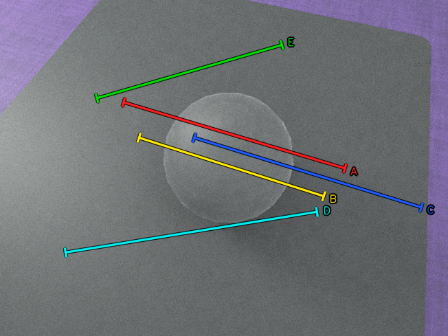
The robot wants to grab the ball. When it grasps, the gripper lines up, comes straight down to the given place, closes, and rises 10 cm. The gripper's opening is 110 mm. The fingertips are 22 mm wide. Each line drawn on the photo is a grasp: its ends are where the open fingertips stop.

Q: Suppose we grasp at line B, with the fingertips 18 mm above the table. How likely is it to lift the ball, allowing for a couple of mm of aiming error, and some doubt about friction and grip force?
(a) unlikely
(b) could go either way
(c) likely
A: c
